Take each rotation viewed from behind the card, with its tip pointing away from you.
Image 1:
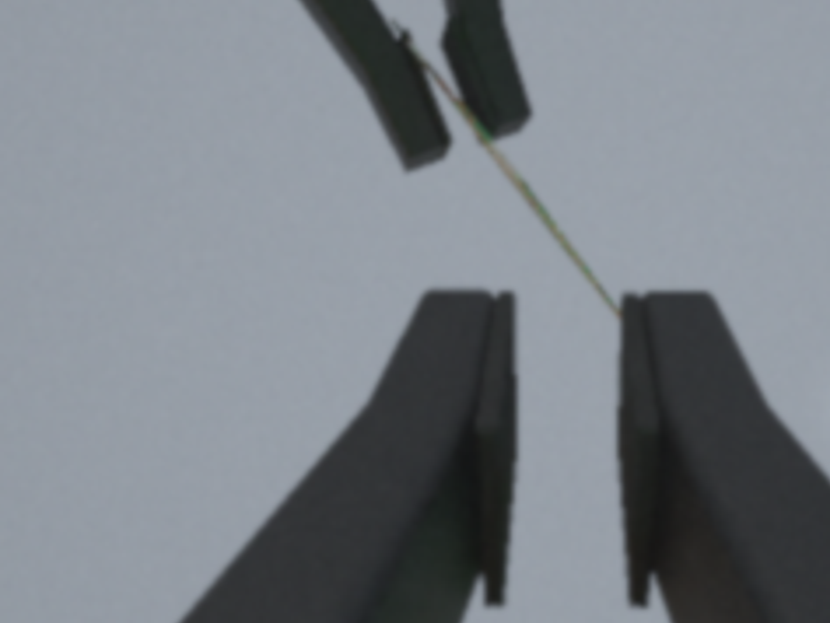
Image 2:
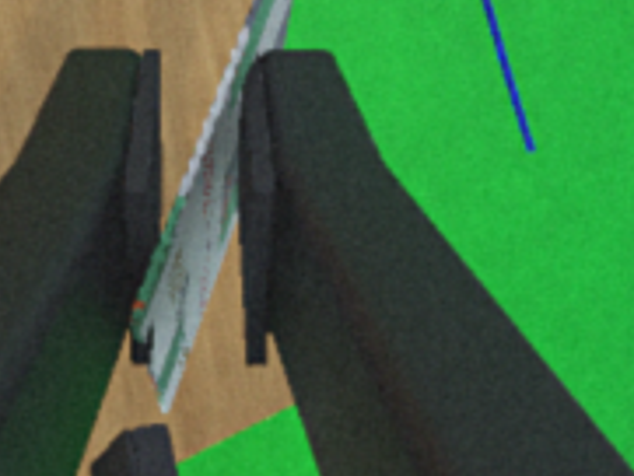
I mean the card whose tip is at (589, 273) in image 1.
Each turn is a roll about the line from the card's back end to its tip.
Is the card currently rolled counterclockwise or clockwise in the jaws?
clockwise

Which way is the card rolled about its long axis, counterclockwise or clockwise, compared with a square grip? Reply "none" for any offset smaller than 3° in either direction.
clockwise
